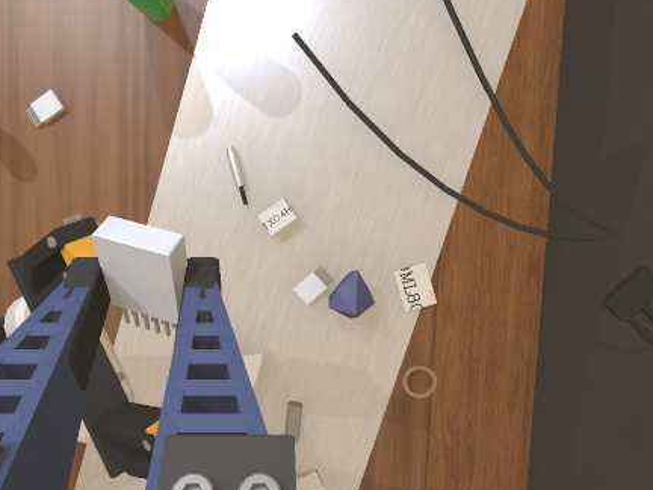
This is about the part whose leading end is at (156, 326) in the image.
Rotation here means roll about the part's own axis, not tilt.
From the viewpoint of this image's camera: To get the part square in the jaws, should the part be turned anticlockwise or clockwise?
Anticlockwise
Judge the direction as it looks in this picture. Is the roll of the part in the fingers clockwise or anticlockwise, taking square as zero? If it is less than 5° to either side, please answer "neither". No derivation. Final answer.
Clockwise
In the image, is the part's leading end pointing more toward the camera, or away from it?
Away
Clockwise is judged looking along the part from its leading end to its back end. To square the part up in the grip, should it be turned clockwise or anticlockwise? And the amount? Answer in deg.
Clockwise, 19.8°
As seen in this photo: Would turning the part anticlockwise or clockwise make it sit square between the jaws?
Anticlockwise
